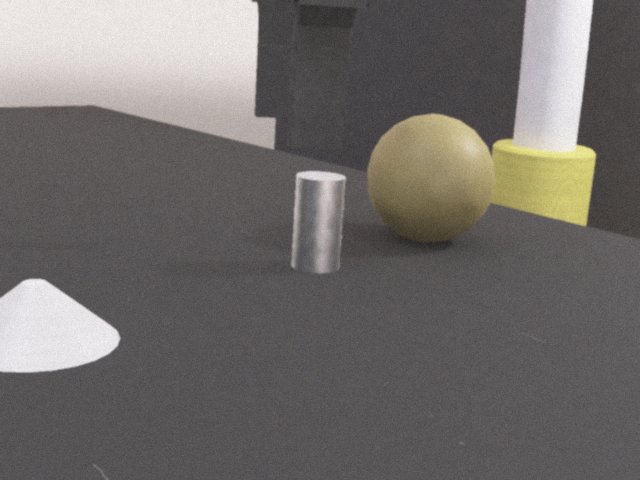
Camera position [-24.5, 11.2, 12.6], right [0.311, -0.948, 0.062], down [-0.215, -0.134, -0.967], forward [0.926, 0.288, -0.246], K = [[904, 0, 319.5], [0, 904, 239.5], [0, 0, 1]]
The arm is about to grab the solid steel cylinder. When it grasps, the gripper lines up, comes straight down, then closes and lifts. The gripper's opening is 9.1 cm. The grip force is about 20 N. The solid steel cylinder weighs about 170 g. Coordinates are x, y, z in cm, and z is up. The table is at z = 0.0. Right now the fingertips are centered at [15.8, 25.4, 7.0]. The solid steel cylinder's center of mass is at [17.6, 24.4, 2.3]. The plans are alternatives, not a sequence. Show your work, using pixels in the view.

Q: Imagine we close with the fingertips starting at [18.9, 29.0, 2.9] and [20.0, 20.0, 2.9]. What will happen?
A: Open fingertips: [244, 195] and [415, 213]
Their height above the table: 2.9 cm
Way in: clear.
The fingers overlap it by 1.8 cm from their tips.
They meet a corner or a slope.
That's too steep for friction to hold.
Answer: It slips out as the fingers close.

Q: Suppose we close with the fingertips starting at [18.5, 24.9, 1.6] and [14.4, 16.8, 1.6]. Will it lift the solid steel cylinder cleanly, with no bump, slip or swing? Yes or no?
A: Open fingertips: [313, 230] and [456, 273]
Their height above the table: 1.6 cm
Way in: a finger hits the solid steel cylinder at [317, 172].
Answer: No

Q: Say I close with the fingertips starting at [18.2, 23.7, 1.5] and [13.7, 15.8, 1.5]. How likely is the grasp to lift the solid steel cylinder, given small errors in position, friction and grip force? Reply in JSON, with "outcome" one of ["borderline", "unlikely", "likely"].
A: Open fingertips: [333, 236] and [476, 282]
Their height above the table: 1.5 cm
Way in: a finger hits the solid steel cylinder at [320, 177].
Answer: {"outcome": "unlikely"}

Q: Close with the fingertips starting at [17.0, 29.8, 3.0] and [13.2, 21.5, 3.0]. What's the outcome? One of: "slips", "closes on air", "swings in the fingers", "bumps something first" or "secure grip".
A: Open fingertips: [216, 197] and [350, 235]
Their height above the table: 3.0 cm
Way in: clear.
Between the pads: nothing. They close 0.4 cm to the side of it.
Answer: closes on air

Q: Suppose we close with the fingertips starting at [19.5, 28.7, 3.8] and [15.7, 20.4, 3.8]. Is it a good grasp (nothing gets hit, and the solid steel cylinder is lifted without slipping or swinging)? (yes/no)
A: Open fingertips: [255, 176] and [388, 209]
Their height above the table: 3.8 cm
Way in: clear.
The fingers overlap it by 0.8 cm from their tips.
Width at the pads: 2.3 cm
Once gripped, the pads press on it head-on.
Weight: about 170 g
Center of mass: [318, 221], 0.1 cm horizontally from the middle of where it's gripped
The pads can hold that.
Answer: yes

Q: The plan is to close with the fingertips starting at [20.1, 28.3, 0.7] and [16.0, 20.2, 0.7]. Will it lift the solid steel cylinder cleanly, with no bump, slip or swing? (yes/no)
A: Open fingertips: [263, 232] and [389, 273]
Their height above the table: 0.7 cm
Way in: clear.
The fingers overlap it by 4.0 cm from their tips.
Width at the pads: 2.3 cm
Once gripped, the pads press on it head-on.
Weight: about 170 g
Center of mass: [318, 221], 0.4 cm horizontally from the middle of where it's gripped
The pads can hold that.
Answer: yes

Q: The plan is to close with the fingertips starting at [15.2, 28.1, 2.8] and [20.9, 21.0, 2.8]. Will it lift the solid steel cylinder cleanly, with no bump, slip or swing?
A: Open fingertips: [233, 211] and [401, 208]
Their height above the table: 2.8 cm
Way in: clear.
The fingers overlap it by 1.8 cm from their tips.
Width at the pads: 2.3 cm
Once gripped, the pads press on it head-on.
Weight: about 170 g
Center of mass: [318, 221], 0.4 cm horizontally from the middle of where it's gripped
The pads can hold that.
Answer: Yes

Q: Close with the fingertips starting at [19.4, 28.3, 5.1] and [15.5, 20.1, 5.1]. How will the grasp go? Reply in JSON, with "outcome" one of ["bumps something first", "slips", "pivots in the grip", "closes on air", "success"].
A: Open fingertips: [261, 153] and [397, 183]
Their height above the table: 5.1 cm
Way in: clear.
Between the pads: nothing. They close 0.5 cm short of it.
Answer: {"outcome": "closes on air"}
